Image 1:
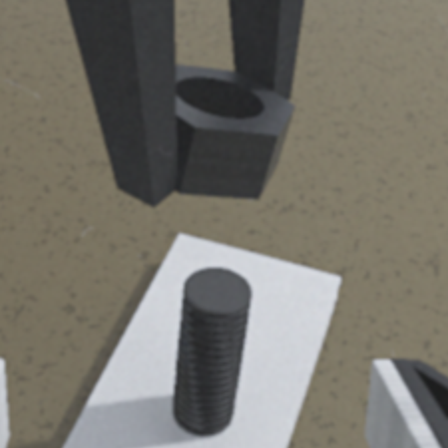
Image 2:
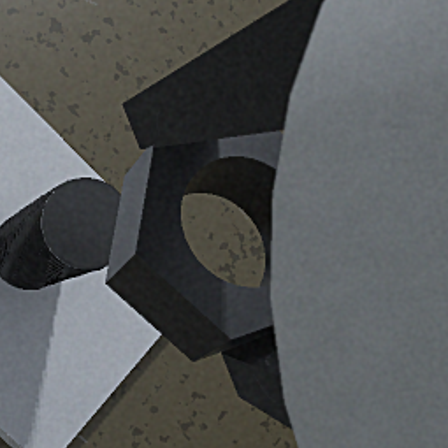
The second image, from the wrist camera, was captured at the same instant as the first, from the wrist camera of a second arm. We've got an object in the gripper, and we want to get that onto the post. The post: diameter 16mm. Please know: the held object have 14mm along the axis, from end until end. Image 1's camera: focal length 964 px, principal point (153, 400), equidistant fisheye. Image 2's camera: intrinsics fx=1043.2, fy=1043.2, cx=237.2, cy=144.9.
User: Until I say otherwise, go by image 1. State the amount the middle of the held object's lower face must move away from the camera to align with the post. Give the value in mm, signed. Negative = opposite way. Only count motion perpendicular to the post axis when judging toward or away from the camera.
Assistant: 9

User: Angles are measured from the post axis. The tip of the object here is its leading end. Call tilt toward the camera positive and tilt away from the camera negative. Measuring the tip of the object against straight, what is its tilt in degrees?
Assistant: +7°

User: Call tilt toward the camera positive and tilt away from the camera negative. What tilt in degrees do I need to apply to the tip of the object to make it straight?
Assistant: -7°
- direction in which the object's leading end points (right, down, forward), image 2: [-0.37, 0.37, 0.85]
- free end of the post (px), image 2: (88, 222)
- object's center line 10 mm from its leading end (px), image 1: (215, 114)
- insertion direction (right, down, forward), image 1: [-0.04, 0.66, 0.75]
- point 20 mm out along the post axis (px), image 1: (226, 216)

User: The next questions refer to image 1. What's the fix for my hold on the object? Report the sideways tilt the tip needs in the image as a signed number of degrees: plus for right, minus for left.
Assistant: 8°
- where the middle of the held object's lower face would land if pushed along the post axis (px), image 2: (116, 278)
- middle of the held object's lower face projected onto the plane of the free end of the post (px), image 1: (189, 312)
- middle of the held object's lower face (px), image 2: (207, 252)
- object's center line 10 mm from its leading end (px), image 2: (235, 229)

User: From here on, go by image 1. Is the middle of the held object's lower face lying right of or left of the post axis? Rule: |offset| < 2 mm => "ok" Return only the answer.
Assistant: left

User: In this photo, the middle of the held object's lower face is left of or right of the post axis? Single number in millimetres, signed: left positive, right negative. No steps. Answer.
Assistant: 6
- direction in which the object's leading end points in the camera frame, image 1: [-0.19, 0.72, 0.67]
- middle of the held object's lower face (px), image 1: (203, 161)
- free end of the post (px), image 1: (217, 288)
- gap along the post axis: 39 mm
